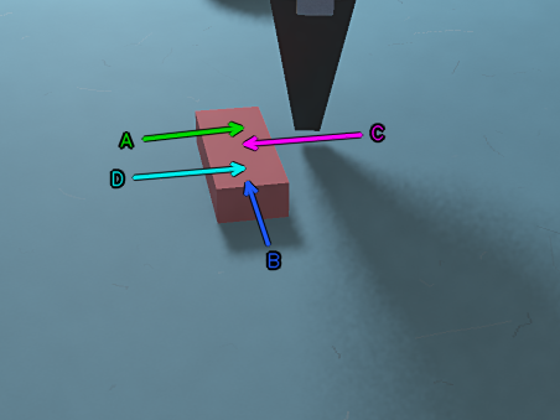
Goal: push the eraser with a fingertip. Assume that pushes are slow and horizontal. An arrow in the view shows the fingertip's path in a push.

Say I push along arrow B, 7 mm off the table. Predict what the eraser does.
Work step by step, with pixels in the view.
The push goes from [268, 244] to [247, 183].
In the view, it goes mostly up.
The center of mass is at [239, 160].
The push's line passes through the center of mass.
Pushing up, through the center of mass, slides it with almost no turn.
Answer: It slides along with almost no turn.
